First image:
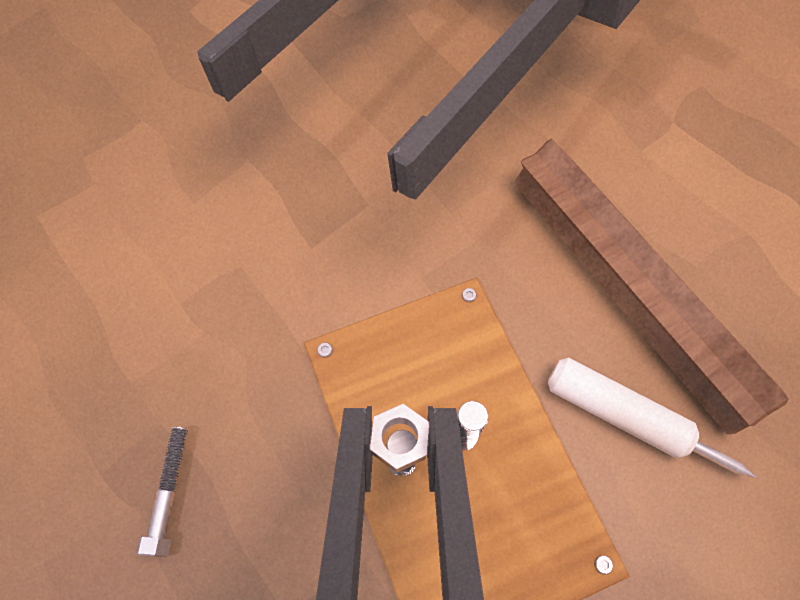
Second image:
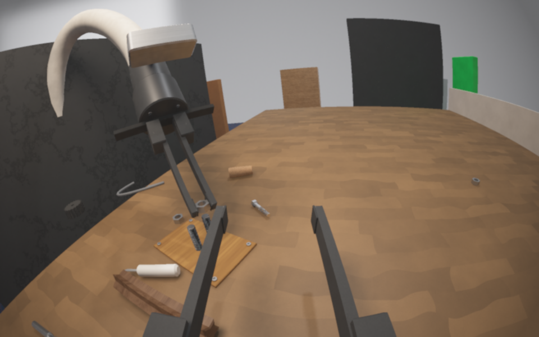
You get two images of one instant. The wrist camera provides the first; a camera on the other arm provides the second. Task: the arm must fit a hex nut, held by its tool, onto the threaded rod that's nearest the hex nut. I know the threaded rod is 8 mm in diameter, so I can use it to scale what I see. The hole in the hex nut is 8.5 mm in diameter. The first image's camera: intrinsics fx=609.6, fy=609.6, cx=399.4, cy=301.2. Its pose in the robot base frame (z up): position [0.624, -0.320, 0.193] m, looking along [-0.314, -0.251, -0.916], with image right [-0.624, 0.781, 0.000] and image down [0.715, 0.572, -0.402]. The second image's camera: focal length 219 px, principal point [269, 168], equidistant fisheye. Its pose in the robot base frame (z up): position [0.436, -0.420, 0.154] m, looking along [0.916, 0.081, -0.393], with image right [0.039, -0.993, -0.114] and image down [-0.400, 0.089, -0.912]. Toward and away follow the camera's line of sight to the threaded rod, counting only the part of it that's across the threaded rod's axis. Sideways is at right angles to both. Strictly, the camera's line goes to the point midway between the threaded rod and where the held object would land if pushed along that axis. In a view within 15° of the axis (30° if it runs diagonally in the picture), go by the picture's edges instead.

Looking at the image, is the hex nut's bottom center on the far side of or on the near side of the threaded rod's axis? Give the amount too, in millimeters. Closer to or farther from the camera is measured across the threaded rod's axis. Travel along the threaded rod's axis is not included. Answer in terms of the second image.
Far side, 1 mm
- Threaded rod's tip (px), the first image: [402, 444]
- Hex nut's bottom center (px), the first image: [399, 441]
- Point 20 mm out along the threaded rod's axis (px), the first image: [402, 427]
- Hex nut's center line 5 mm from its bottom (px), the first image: [399, 437]
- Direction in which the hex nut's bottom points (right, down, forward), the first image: [0.00, 0.40, 0.92]
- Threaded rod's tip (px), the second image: [205, 215]
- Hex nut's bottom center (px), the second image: [203, 209]
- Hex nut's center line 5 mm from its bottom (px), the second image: [202, 205]
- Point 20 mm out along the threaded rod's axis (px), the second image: [199, 198]
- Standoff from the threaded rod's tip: 7 mm
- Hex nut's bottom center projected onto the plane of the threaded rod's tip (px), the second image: [205, 215]
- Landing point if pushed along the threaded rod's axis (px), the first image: [399, 446]
